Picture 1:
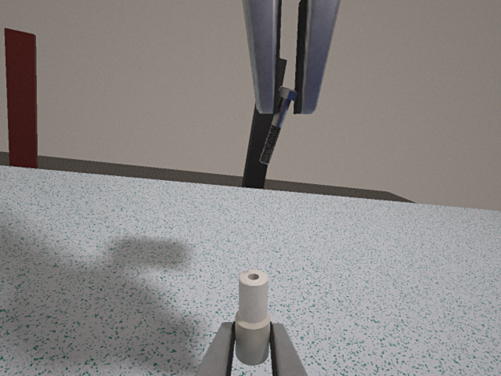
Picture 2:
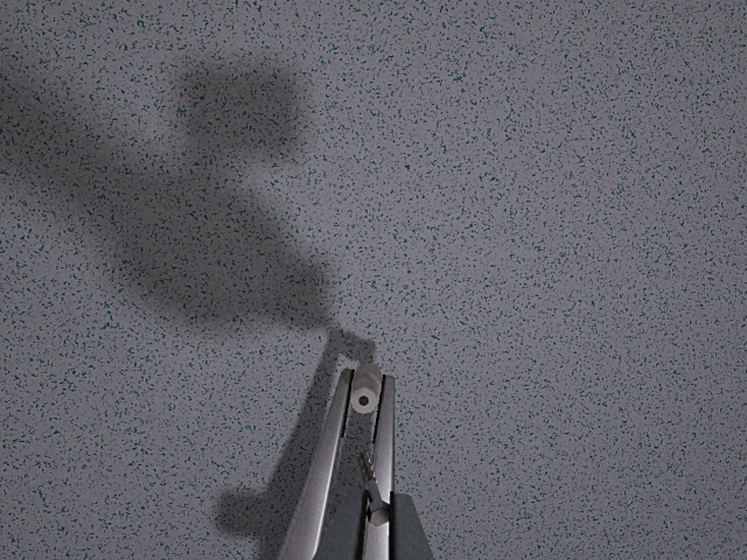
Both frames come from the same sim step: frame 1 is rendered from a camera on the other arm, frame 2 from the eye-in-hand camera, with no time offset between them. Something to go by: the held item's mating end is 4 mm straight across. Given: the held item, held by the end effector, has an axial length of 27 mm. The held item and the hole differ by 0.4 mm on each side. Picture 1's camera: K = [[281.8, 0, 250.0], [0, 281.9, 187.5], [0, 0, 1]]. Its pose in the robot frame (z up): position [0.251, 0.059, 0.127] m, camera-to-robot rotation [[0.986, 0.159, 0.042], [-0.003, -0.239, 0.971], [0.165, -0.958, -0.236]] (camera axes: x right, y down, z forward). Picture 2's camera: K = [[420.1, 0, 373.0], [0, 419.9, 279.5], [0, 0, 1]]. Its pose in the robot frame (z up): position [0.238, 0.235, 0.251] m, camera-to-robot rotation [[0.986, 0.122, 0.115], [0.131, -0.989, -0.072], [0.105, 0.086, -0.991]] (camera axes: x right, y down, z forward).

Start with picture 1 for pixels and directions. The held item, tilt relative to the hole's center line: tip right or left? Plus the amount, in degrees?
Left, 16.7°

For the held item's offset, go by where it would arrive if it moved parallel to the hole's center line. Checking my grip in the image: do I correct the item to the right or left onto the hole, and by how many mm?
Left, 3.2 mm

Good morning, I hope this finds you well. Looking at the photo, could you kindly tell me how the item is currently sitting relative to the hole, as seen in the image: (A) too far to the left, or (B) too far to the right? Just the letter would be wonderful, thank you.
B

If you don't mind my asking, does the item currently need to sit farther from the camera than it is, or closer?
farther

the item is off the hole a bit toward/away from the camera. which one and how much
toward, 1.4 mm

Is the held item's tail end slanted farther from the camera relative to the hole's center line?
No

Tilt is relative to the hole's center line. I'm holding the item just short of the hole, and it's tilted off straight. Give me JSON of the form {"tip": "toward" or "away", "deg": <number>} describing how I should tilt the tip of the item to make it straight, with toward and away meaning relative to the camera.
{"tip": "toward", "deg": 8.8}

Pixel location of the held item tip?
(264, 162)

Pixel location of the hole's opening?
(253, 276)

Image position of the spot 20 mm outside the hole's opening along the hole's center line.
(254, 232)

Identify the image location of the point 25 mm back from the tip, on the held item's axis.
(287, 94)

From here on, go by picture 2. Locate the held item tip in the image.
(362, 456)

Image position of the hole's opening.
(363, 400)

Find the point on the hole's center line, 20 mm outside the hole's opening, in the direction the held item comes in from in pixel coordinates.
(360, 417)

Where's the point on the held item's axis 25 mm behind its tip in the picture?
(378, 512)

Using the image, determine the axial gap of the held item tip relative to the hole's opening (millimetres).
48.6 mm

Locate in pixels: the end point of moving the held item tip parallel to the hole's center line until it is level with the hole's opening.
(369, 405)

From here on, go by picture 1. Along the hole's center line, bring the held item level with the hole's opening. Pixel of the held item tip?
(261, 278)
